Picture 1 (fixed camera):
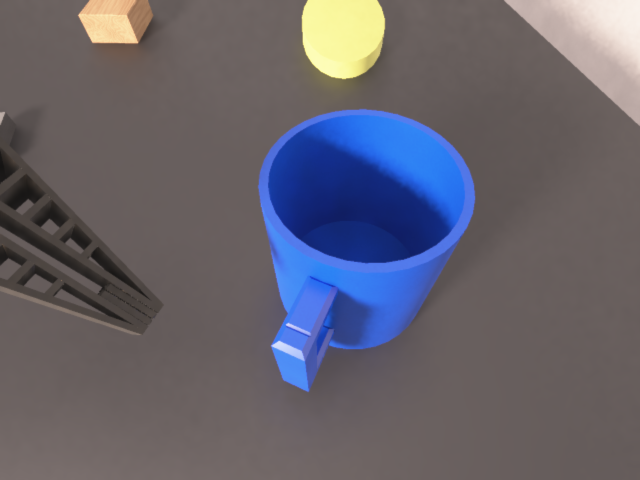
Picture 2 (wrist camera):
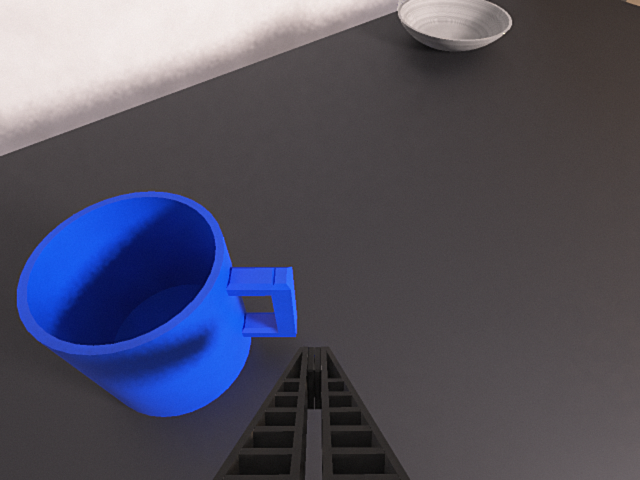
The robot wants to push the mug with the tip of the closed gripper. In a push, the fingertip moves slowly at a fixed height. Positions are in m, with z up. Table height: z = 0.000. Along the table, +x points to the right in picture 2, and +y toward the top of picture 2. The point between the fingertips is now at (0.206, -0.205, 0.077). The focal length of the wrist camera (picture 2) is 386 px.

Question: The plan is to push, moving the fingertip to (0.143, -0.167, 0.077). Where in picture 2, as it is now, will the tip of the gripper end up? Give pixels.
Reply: (164, 275)

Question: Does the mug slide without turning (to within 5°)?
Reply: Yes.
